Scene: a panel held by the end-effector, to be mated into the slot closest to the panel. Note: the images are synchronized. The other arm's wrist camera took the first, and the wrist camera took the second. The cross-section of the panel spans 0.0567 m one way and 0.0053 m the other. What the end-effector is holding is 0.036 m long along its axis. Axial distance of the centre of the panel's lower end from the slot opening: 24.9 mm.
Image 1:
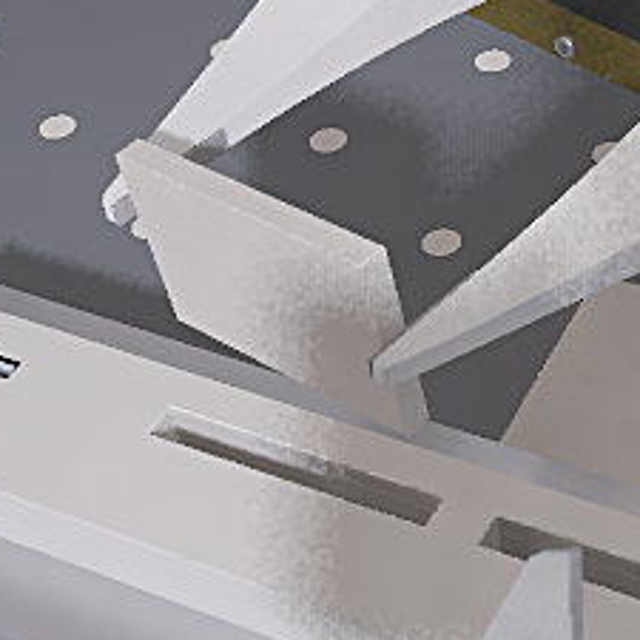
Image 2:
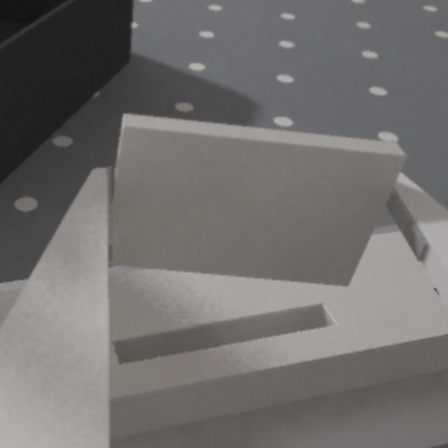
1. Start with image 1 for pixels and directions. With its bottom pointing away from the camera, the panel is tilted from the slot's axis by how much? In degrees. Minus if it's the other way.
-4
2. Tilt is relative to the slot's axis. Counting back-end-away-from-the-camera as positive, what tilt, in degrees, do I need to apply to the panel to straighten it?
-4 degrees
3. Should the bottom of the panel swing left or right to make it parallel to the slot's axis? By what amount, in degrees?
Left, 4 degrees
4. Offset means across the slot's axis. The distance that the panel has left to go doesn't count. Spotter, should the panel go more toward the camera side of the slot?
No
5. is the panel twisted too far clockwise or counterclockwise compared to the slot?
clockwise
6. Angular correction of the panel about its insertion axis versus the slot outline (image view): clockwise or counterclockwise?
counterclockwise
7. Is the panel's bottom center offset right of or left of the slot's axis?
Right
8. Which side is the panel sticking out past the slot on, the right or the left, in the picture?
right
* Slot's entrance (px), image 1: [292, 464]
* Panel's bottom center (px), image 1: [298, 367]
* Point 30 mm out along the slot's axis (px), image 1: [262, 344]
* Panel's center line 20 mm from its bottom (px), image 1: [268, 276]
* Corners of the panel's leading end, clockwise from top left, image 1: [178, 320], [200, 303], [429, 418], [407, 438]
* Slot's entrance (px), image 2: [226, 332]
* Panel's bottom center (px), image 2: [224, 268]
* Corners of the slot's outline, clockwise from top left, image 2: [112, 340], [322, 304], [336, 324], [120, 363]
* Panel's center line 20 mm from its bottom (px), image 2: [246, 198]
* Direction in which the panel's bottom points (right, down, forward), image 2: [-0.12, 0.83, 0.55]
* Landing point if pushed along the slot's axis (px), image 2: [211, 340]
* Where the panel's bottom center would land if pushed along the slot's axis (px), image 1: [321, 464]
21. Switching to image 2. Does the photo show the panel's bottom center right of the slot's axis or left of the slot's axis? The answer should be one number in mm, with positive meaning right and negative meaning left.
-3.4
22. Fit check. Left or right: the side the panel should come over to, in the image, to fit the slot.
Right
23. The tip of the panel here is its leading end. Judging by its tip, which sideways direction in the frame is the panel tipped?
Left
